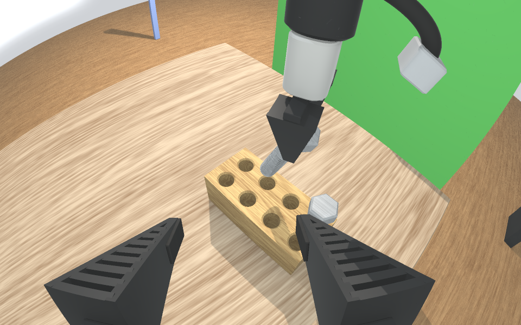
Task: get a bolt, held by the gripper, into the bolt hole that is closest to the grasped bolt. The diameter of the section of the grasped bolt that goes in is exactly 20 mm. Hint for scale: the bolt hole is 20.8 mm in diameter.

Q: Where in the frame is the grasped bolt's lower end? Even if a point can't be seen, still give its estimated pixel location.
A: (267, 169)
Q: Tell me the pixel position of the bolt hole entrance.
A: (267, 182)
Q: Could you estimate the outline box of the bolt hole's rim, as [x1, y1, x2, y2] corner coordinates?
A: [259, 176, 275, 189]
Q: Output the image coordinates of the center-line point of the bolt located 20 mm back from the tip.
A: (273, 162)
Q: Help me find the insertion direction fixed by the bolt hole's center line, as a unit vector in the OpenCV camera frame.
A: [-0.05, 0.64, 0.77]
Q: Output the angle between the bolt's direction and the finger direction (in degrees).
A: 22°
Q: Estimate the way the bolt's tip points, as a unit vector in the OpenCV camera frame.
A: [-0.35, 0.41, 0.84]
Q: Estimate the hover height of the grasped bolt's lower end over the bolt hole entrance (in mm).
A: 30.8 mm
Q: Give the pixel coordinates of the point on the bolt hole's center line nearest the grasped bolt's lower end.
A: (269, 167)
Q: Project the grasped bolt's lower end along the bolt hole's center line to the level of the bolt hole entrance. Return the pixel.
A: (265, 184)
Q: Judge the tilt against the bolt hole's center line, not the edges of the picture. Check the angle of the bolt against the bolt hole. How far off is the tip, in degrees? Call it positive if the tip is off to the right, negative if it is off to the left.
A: -19°
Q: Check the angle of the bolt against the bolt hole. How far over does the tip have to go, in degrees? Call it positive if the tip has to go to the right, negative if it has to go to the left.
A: +19°
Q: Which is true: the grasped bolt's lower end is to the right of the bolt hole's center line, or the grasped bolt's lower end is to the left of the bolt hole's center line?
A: left
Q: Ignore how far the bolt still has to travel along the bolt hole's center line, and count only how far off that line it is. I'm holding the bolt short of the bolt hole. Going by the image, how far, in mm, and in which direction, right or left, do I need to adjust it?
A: 2.6 mm, right
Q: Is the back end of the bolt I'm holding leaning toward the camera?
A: Yes.
